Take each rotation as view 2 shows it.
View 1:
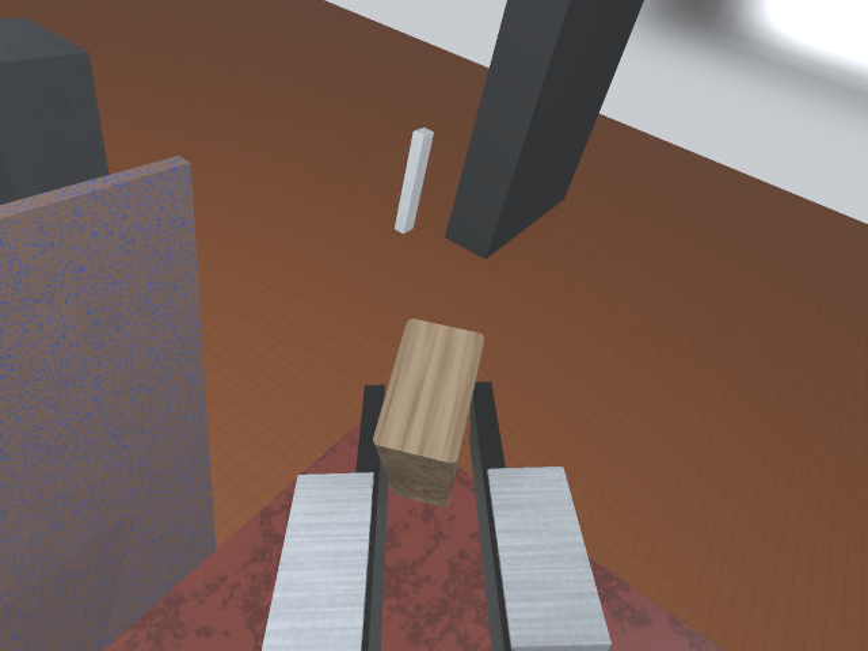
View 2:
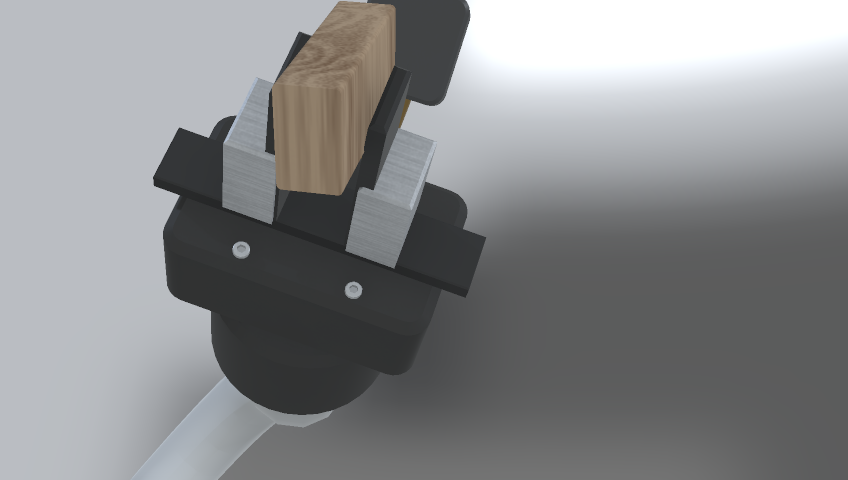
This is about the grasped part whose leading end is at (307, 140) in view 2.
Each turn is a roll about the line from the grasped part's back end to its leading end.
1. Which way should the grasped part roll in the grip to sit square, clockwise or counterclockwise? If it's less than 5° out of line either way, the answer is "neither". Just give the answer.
clockwise
